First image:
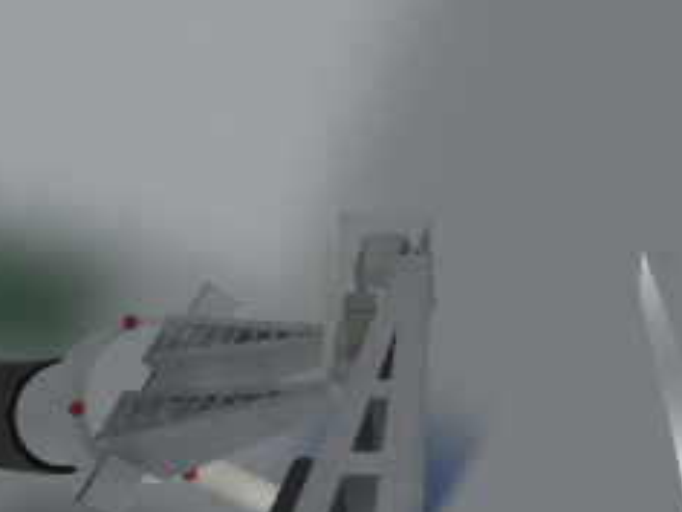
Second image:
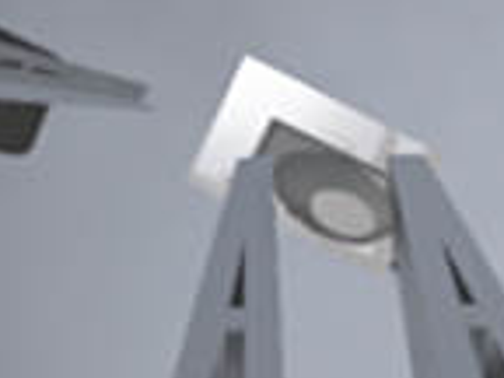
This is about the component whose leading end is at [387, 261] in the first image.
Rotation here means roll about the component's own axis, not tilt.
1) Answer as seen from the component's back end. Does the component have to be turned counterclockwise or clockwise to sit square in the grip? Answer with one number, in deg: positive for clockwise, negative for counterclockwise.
-27.2
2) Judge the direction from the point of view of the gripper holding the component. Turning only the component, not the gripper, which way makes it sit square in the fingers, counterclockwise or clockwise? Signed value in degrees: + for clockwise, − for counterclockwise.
-27.2
